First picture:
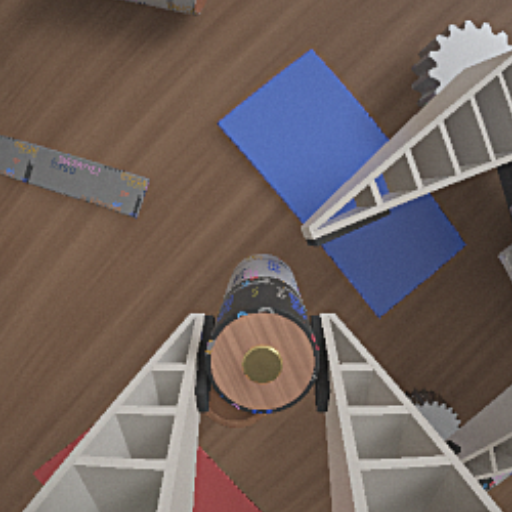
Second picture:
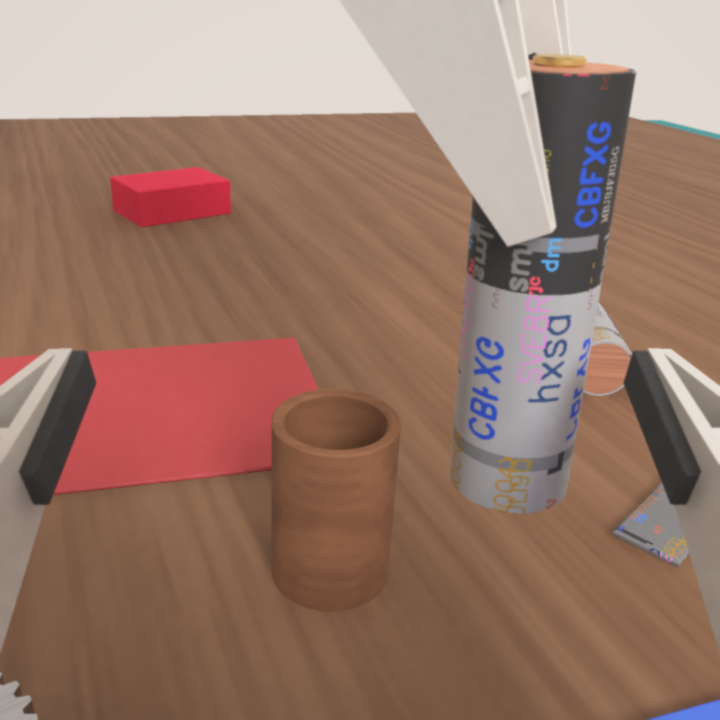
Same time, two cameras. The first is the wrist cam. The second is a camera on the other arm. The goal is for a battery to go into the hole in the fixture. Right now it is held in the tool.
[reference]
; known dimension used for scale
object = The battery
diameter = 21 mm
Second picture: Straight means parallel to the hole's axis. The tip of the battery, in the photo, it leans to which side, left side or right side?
right
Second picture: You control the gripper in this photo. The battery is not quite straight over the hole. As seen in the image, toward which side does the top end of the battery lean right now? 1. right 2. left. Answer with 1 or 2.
2
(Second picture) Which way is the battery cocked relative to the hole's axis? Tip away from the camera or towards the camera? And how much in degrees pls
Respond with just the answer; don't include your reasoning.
Towards, 1°
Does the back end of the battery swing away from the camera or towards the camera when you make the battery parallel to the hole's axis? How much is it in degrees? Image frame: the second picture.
Towards, 1°
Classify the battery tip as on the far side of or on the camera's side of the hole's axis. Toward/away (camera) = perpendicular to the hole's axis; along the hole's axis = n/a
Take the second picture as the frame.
Camera's side
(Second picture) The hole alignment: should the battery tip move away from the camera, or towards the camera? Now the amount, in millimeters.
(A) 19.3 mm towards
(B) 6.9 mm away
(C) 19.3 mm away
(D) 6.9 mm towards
C
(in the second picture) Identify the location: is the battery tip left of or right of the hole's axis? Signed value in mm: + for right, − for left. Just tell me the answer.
34.0
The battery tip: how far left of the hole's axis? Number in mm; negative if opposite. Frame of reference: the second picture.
-34.0
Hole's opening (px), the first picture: (235, 393)
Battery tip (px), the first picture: (262, 286)
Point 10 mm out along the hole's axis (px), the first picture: (233, 404)
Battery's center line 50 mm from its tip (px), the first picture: (262, 331)
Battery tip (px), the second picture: (507, 479)
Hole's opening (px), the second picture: (336, 419)
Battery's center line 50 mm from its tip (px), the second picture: (541, 205)
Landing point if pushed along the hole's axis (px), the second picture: (505, 492)
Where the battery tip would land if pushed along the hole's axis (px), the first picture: (262, 284)
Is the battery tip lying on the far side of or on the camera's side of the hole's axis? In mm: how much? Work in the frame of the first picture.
Camera's side, 38.6 mm
